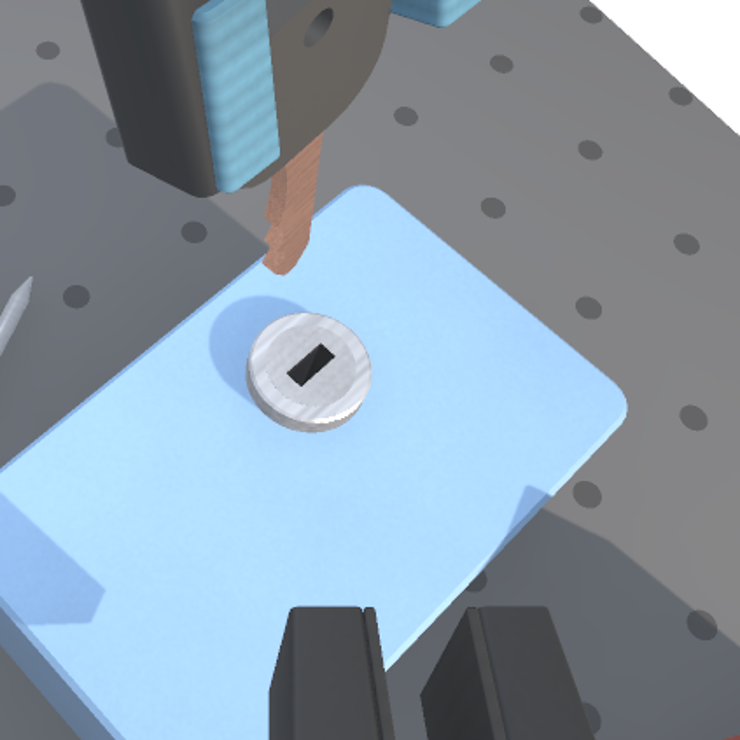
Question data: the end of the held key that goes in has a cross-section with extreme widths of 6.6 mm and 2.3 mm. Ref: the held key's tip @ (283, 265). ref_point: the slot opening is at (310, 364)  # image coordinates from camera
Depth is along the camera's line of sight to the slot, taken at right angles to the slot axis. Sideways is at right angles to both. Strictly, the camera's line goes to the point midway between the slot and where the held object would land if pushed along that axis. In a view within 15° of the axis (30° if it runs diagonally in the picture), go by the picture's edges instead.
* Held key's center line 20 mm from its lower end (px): (291, 177)
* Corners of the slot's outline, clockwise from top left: (285, 373), (320, 342), (335, 356), (300, 387)
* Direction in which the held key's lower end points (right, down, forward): [0.08, 0.43, 0.90]
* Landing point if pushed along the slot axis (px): (265, 321)
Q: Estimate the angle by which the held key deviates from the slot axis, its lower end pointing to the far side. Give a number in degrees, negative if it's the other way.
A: 4.0
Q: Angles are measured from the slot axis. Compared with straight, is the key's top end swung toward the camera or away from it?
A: The top end is swung toward the camera.
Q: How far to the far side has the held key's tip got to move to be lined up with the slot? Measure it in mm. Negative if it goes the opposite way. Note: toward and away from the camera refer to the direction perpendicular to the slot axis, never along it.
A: -4
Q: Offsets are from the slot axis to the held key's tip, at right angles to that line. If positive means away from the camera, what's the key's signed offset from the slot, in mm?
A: +4 mm
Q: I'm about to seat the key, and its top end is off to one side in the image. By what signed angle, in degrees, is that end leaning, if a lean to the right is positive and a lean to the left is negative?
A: -6.0°
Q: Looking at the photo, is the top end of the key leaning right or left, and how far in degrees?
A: Left, 6.0°
